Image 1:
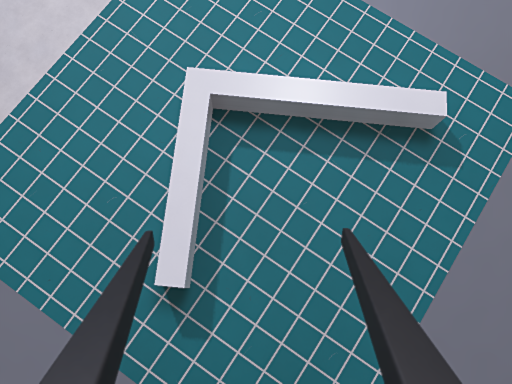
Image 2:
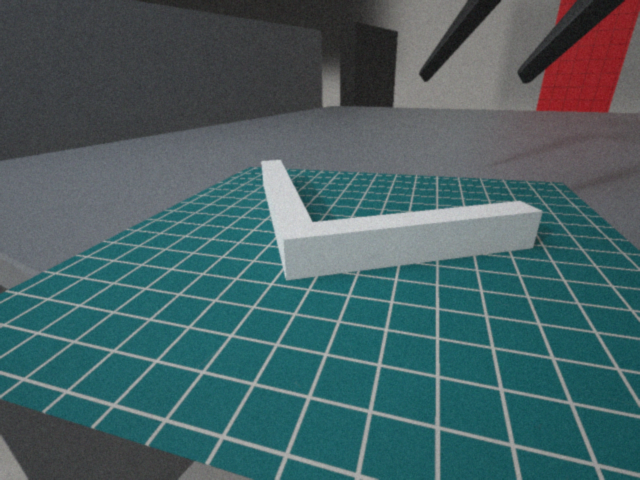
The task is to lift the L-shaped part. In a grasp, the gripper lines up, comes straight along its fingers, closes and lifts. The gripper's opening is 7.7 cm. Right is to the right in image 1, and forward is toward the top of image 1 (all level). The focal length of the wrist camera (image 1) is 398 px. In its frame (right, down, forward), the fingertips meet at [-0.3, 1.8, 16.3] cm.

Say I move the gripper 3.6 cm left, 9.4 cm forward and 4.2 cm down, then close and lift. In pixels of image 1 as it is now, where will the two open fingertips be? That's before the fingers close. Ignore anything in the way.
[116, 79] and [253, 78]

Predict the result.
The fingers miss it, and close on air.
